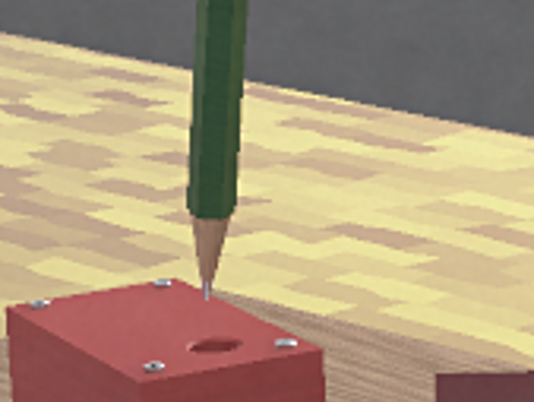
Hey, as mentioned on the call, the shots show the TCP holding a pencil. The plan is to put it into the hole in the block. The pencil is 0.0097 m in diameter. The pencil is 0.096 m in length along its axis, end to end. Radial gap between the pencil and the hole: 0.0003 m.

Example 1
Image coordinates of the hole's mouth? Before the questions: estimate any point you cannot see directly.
[214, 345]
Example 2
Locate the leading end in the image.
[205, 299]
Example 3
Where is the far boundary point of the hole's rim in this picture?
[214, 338]
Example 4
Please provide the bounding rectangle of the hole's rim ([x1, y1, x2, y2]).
[189, 338, 240, 352]
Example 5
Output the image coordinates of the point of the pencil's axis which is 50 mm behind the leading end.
[218, 68]
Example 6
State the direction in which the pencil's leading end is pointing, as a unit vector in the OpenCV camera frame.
[-0.06, 0.89, 0.44]
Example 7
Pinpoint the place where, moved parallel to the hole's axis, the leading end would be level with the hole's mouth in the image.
[208, 343]
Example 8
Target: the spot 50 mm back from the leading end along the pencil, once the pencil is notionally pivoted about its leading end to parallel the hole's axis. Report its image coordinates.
[190, 48]
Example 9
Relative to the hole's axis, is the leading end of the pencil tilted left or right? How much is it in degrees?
Left, 6°
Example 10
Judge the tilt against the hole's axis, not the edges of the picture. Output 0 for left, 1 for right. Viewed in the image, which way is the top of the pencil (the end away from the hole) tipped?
1
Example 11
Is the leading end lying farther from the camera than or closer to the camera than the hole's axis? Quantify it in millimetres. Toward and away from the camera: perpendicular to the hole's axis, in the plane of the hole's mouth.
Hard to tell from this view: somewhere between 3 mm closer and 8 mm farther. A closer look or another angle would help.
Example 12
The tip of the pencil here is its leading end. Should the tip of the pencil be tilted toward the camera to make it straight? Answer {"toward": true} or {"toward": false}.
{"toward": true}
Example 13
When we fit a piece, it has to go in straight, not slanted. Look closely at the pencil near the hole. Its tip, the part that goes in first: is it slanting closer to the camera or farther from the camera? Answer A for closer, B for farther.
B
